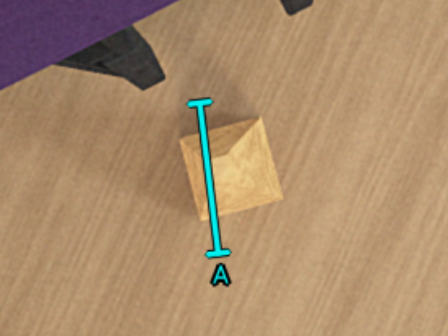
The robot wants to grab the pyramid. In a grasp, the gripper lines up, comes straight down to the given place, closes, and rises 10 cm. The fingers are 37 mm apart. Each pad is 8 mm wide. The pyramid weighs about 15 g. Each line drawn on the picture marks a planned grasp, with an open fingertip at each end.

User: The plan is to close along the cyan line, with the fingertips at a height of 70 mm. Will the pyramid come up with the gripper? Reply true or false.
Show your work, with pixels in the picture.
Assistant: Open fingertips: (199, 102) and (218, 253)
Way in: clear.
Between the pads: nothing. They close 4 mm short of it.
Answer: false
